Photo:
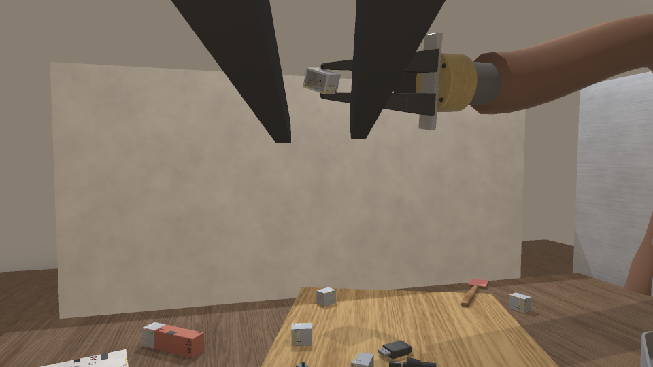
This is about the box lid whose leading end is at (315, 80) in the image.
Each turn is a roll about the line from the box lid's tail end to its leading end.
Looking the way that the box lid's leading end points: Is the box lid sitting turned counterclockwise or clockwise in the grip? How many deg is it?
Counterclockwise, 15°
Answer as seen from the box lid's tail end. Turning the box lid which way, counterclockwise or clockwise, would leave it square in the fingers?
Clockwise
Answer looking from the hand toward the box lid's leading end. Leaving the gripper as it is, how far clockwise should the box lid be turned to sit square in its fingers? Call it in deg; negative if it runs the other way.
15
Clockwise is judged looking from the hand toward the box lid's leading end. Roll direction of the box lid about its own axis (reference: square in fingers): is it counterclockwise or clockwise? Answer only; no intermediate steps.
Counterclockwise
